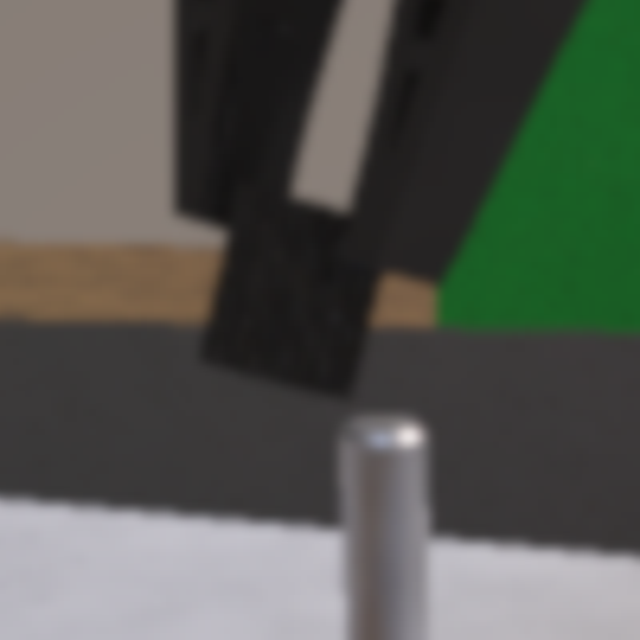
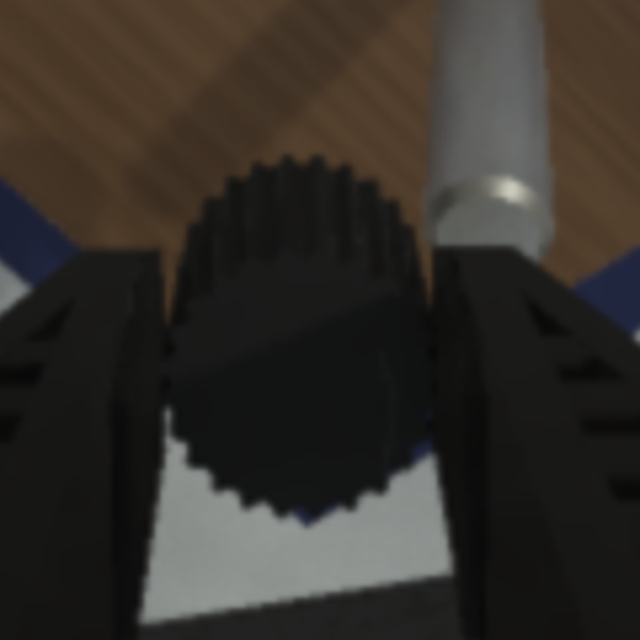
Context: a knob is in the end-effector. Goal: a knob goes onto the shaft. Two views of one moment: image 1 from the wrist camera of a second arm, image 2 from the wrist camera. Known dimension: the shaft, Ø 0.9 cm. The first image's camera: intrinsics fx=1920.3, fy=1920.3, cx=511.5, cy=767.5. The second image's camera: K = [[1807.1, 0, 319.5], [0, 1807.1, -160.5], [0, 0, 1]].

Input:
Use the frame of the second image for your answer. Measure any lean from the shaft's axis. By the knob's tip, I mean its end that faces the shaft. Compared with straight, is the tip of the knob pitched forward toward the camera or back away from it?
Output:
The tip is pitched back away from the camera.
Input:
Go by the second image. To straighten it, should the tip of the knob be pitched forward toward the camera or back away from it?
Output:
The tip should be pitched forward toward the camera.
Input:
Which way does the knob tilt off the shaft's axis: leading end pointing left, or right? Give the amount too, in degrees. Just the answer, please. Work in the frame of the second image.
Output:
4° left
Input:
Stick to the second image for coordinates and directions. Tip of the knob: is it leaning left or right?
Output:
Left.
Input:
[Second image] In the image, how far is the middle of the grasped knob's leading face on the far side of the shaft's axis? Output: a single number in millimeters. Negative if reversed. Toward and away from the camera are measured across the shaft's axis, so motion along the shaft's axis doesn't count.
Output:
+1.8
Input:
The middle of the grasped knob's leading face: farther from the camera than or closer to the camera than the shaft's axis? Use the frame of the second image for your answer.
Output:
farther
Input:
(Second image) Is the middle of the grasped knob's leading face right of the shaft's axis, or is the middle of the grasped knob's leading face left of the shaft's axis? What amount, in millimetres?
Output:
12.6 mm left
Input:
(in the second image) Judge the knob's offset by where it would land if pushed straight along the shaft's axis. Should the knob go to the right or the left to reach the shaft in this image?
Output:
The right
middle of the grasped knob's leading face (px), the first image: (275, 380)
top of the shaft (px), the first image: (382, 424)
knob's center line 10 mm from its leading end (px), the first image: (298, 285)
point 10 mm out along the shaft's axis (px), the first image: (380, 326)
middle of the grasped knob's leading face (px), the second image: (300, 271)
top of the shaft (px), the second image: (488, 237)
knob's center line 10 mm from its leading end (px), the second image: (300, 330)
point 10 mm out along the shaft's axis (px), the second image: (488, 338)
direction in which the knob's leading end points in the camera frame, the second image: [-0.01, -0.13, 0.99]
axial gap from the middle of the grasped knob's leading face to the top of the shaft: 3.0 mm
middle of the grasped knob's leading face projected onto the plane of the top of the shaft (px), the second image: (304, 243)
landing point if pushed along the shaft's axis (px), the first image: (276, 408)
